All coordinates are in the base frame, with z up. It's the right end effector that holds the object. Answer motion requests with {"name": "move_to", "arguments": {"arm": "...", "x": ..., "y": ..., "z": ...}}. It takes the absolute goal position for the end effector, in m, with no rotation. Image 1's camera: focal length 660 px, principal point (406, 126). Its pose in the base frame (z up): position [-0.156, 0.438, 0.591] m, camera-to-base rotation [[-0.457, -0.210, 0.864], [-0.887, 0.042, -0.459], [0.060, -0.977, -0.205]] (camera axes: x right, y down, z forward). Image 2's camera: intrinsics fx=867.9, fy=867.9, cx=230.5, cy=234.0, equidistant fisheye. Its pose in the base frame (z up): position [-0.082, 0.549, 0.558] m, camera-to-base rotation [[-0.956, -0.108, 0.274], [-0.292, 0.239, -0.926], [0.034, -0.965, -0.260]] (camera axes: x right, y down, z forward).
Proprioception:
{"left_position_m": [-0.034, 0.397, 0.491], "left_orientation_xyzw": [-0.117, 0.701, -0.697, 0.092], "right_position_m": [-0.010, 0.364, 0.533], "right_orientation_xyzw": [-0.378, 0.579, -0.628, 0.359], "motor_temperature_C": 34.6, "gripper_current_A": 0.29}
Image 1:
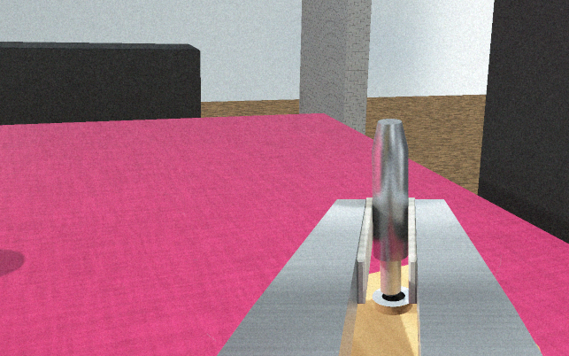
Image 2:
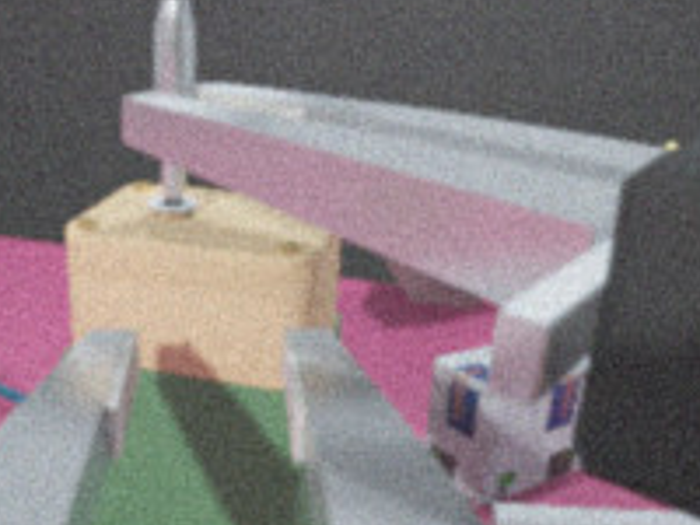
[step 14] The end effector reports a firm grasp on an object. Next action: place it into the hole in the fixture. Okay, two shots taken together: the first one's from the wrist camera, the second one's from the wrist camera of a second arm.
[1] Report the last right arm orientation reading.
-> [-0.378, 0.579, -0.628, 0.359]
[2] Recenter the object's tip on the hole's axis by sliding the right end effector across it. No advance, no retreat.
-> {"name": "move_to", "arguments": {"arm": "right", "x": -0.010, "y": 0.363, "z": 0.533}}
